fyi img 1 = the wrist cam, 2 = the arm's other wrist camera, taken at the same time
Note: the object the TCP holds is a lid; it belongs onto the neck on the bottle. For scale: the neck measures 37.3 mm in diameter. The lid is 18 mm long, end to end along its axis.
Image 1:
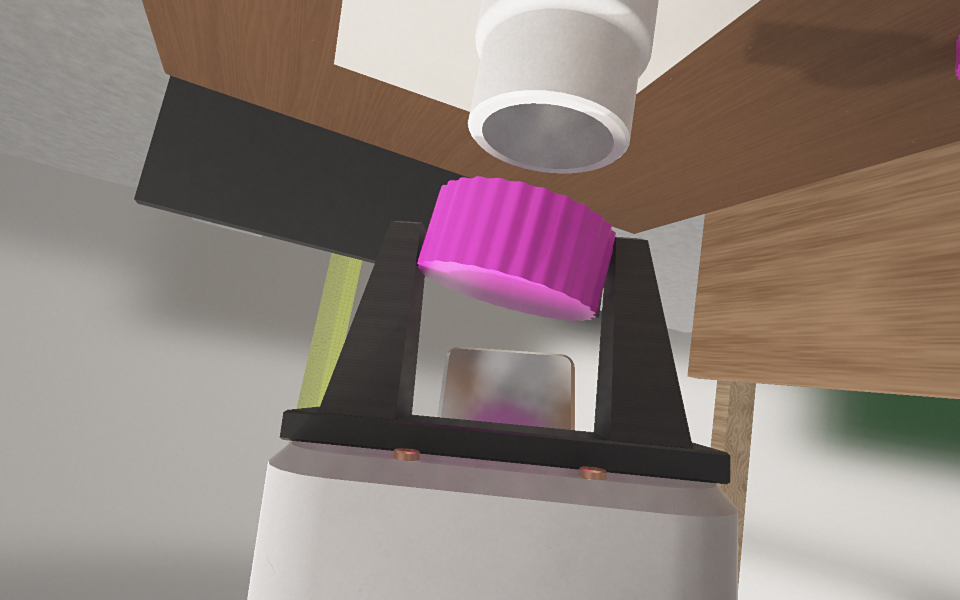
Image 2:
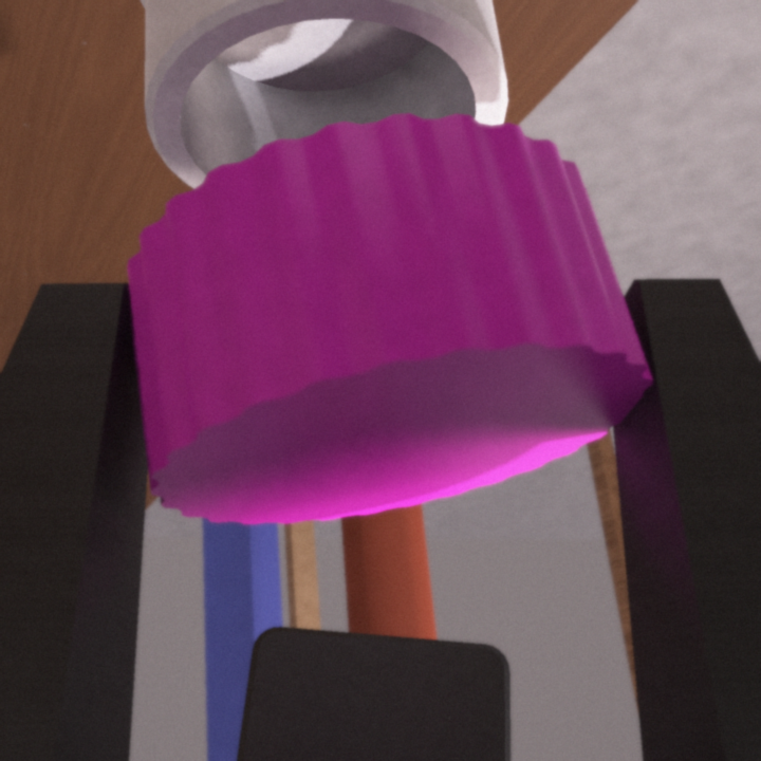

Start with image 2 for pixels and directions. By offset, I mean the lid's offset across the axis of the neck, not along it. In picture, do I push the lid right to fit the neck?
No
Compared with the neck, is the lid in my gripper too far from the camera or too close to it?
It's too close to the camera.
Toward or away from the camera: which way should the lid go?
Away from the camera
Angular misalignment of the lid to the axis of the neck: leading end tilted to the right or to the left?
Left
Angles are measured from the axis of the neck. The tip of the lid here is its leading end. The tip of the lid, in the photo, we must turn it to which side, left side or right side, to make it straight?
right
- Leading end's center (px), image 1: (525, 219)
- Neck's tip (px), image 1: (546, 139)
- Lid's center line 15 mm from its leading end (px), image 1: (508, 279)
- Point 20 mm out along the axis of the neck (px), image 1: (533, 221)
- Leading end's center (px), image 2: (362, 266)
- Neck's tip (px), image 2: (330, 130)
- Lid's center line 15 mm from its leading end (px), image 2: (396, 416)
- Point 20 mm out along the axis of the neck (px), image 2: (345, 302)
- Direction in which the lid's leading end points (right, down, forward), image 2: [-0.21, -0.91, 0.35]
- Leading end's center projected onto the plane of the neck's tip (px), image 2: (346, 104)
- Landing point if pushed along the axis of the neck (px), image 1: (537, 146)
